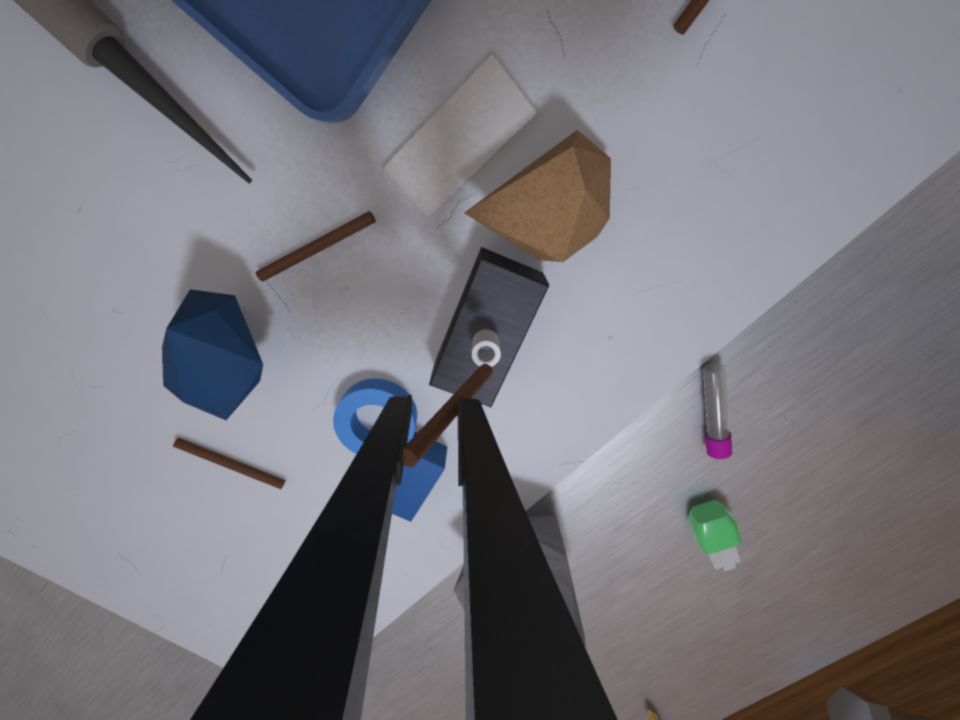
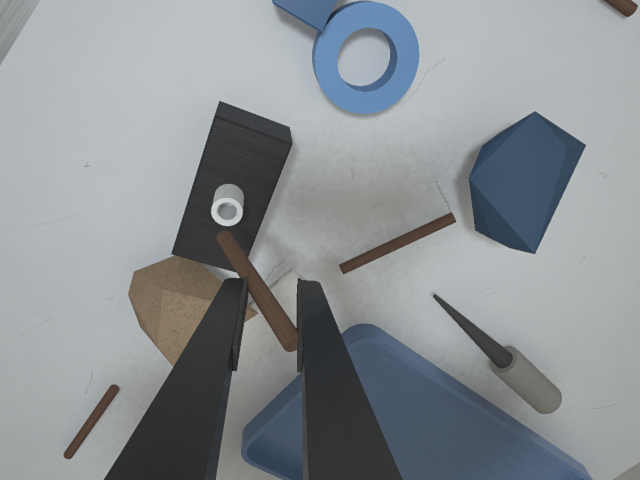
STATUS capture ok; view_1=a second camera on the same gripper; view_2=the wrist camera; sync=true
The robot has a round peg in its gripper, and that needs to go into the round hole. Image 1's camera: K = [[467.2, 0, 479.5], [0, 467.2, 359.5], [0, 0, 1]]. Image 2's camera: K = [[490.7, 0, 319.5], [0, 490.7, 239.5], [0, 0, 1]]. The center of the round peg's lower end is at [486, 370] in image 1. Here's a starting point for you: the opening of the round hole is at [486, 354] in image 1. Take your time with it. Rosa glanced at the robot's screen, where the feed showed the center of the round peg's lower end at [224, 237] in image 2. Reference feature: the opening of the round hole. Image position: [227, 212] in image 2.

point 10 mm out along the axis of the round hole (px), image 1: [486, 366]
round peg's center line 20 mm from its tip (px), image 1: [460, 399]
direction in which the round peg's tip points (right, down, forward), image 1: [0.35, -0.36, 0.87]
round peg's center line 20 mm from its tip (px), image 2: [247, 272]
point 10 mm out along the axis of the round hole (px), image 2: [224, 226]
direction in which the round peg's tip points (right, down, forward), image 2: [-0.44, -0.44, 0.78]
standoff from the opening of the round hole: 14.8 mm
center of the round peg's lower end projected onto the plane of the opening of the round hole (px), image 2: [227, 215]
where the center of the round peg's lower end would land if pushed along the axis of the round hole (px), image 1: [485, 351]
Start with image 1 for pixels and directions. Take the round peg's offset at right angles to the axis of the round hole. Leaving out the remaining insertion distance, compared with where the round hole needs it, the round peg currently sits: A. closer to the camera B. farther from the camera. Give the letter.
A
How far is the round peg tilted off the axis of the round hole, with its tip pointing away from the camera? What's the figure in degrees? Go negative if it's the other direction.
1
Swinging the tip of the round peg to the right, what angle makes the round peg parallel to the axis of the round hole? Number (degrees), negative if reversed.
-20
